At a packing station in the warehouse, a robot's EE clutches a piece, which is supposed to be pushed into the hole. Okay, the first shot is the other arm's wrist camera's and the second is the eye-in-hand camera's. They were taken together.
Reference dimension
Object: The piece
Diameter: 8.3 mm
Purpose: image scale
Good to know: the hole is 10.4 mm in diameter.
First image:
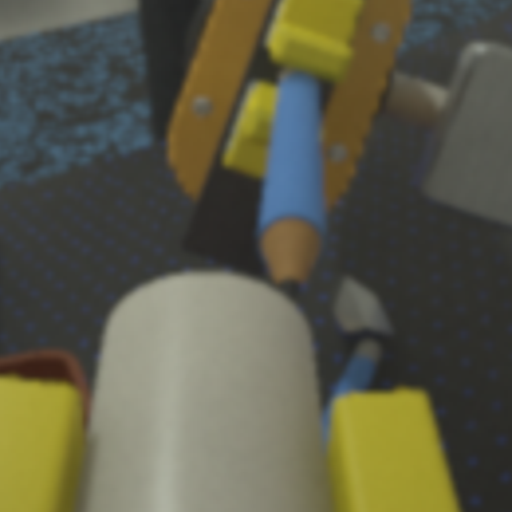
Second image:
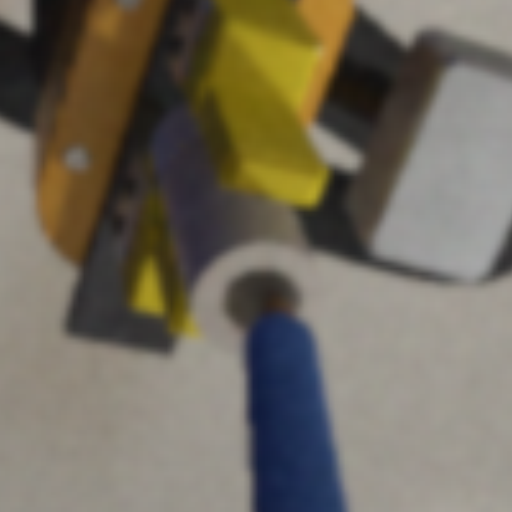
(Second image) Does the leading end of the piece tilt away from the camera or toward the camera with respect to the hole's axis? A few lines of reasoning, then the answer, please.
If it were straight, the piece would be seen about 34° from end-on
It's seen about 24° from end-on
Its back end leans 34 - 24 = 10° toward the camera, so its leading end points away from the camera
Final answer: Away
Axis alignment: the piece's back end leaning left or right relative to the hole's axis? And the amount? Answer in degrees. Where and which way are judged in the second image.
6 deg left
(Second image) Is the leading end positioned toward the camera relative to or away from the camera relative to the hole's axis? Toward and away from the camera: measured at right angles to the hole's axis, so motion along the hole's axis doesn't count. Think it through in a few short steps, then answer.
The second image: leading end at (274, 291), hole at (259, 302)
The first image: leading end at (288, 302), hole at (208, 348)
Let g be the gap along the axis, d the offset away from the second image's camera, and s the offset to the right in the second image
s ≈ 2.3 mm
In the second image it looks -0.8 mm out along the axis: 0.56 g + 0.83 d - 0.01 s = -0.8
In the first image it looks 8.2 mm across the axis (right is positive): -0.81 d + 0.58 s = 8.2
Solving: g = 11.2 mm, d = -8.5 mm
Final answer: Toward
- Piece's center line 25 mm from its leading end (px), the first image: (292, 216)
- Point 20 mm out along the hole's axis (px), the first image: (211, 231)
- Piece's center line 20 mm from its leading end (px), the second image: (281, 362)
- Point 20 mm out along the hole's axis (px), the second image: (291, 387)
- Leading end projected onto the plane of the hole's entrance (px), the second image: (257, 248)
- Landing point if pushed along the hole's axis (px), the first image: (295, 372)
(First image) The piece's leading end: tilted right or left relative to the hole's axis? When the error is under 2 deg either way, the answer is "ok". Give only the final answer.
Left
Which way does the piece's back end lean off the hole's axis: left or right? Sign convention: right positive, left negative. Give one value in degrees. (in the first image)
5
